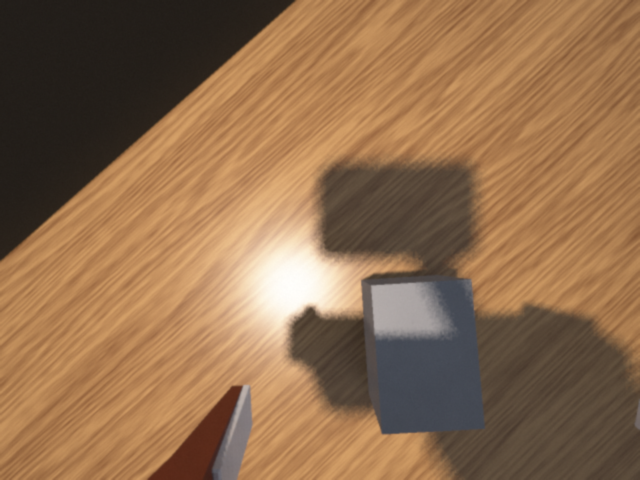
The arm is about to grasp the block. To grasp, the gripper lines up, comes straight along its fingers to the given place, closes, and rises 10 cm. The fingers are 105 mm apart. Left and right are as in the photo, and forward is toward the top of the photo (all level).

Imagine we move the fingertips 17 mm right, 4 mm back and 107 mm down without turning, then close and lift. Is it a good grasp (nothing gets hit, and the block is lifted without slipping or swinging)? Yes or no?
Yes

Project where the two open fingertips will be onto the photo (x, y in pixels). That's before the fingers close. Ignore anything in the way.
(319, 337) and (503, 336)

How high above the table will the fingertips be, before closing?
15 mm

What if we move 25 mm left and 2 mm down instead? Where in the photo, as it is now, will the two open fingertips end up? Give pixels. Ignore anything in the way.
(166, 401) and (541, 401)

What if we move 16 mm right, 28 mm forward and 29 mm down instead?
(314, 293) and (608, 291)

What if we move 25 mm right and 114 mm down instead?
(333, 328) and (510, 327)

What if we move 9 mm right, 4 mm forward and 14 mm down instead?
(287, 373) and (625, 372)

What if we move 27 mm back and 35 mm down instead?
(270, 439) and (556, 440)
